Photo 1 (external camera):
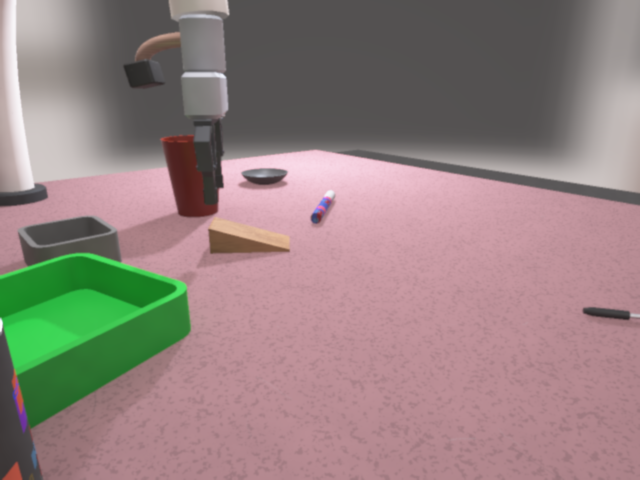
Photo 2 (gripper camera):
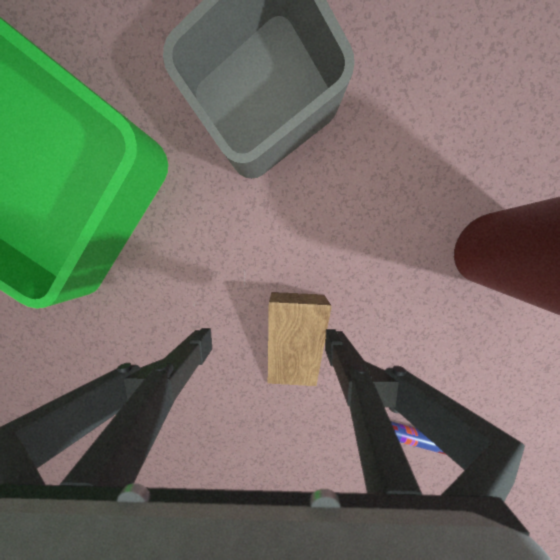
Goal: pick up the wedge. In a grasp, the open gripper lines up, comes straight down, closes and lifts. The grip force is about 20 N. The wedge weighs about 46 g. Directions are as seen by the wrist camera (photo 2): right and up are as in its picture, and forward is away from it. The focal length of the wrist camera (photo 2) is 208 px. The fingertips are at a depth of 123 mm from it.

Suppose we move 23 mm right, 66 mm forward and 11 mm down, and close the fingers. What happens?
It's held firmly, and lifts cleanly.
